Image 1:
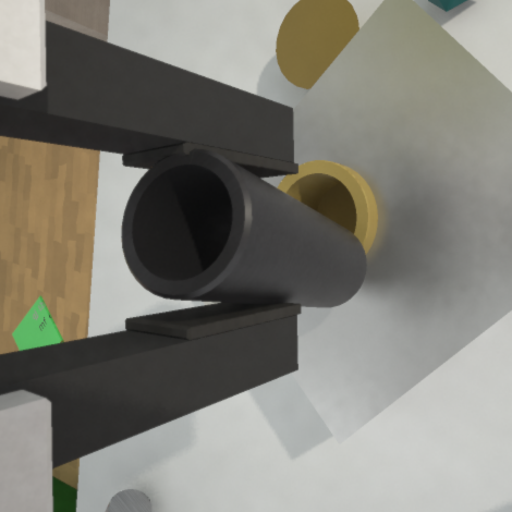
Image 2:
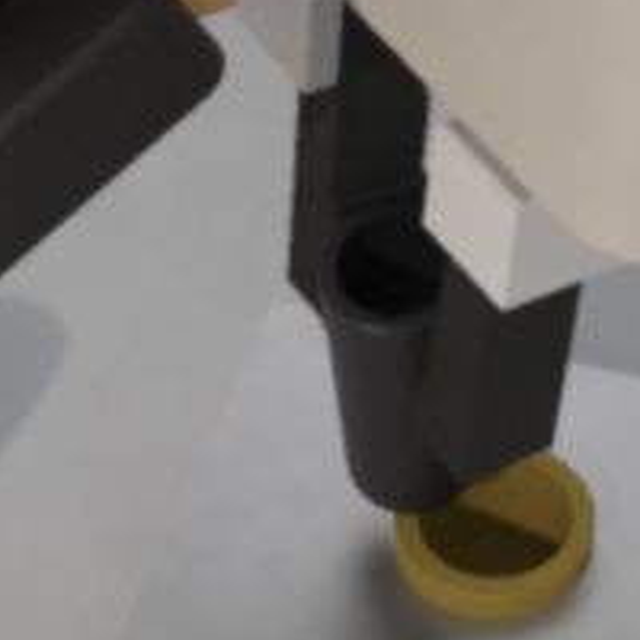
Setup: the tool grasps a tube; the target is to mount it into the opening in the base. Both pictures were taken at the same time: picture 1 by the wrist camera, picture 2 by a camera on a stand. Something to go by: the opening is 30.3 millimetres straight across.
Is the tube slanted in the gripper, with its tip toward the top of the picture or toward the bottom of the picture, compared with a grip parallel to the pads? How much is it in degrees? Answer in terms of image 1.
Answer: 10° down
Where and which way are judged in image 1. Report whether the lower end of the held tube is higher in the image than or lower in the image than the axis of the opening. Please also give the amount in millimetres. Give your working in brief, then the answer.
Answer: Tip at (326, 265), opening at (316, 218)
Gap along the axis ≈ 9.0 mm
Pushed straight in, it lands at (340, 263)
Its miss has a component of 46.4 px toward the bottom of the picture
Scale that way ≈ 3.01 px/mm
Offset = 46.4 / 3.01 = 15.4 mm
Answer: 15.4 mm lower
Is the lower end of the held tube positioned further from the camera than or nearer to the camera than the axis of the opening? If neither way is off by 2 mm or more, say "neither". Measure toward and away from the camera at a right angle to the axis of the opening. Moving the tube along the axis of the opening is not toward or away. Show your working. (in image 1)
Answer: Image 1: tip at (326, 265), opening at (316, 218)
Image 2: tip at (412, 454), opening at (494, 515)
Let g be the gap along the axis, d the offset away from image 1's camera, and s the offset downward in image 1
s ≈ 15.4 mm
In image 1 it looks -4.1 mm out along the axis: 0.51 g + 0.86 d - 0.09 s = -4.1
In image 2 it looks -15.9 mm across the axis (right is positive): 0.82 d - 0.58 s = -15.9
Solving: g = 9.0 mm, d = -8.5 mm
Answer: Nearer
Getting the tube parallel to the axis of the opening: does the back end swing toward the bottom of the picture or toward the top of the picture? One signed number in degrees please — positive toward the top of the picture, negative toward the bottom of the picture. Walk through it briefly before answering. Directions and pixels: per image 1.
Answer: Tip at (326, 265)
50 mm back along its center line: (242, 240)
If it were straight, that would be at (211, 280)
The difference has a component of 40.1 px toward the top of the picture
At about 4.78 px/mm, that's 40.1 / 4.78 = 8.4 mm
Its back end leans asin(8.4 / 50) = 10° that way, so its tip points toward the bottom of the picture
Answer: -10
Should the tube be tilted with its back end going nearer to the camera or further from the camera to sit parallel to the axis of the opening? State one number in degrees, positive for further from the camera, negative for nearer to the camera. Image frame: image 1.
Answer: 9
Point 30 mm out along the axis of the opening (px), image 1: (261, 215)
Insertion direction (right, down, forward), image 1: [0.44, 0.00, 0.90]
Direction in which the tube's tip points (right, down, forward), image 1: [0.30, 0.17, 0.94]
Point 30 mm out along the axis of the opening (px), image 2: (496, 414)
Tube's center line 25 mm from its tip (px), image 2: (406, 392)
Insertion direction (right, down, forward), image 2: [0.00, 0.62, 0.79]
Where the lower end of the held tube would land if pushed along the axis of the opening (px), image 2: (413, 483)
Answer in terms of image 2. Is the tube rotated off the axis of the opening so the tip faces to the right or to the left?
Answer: Right
